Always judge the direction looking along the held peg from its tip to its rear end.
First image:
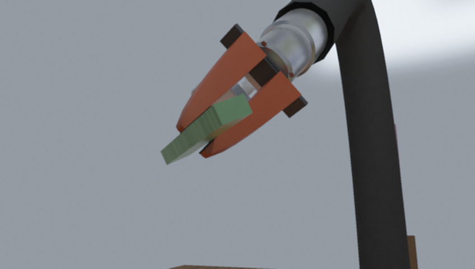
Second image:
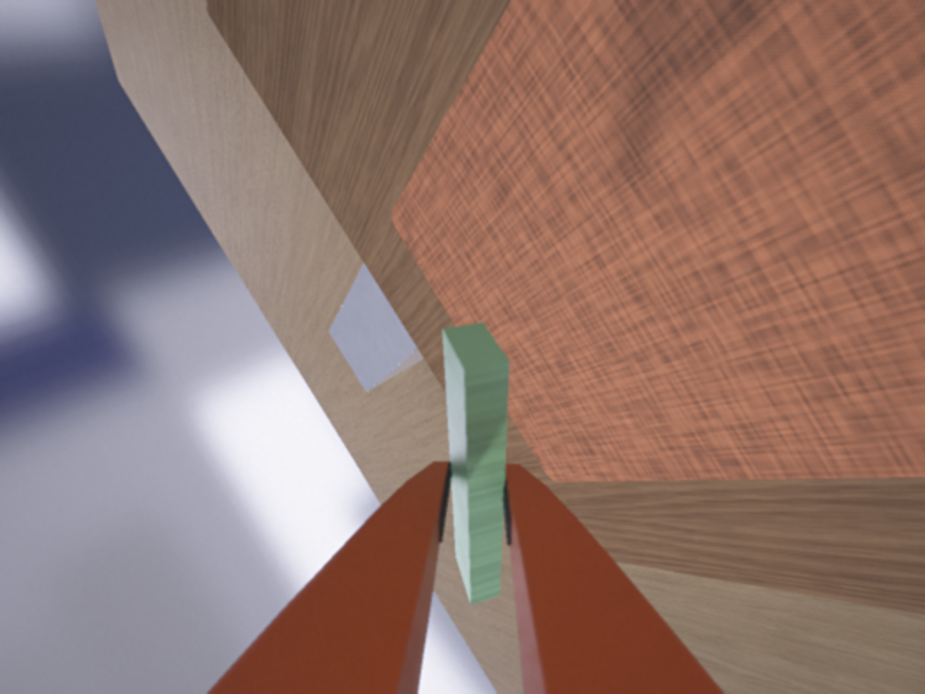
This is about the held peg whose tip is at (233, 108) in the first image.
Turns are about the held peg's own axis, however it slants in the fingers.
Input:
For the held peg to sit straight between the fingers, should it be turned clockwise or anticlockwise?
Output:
anticlockwise
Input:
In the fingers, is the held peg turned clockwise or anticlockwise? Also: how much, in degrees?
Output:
clockwise, 19.3 degrees
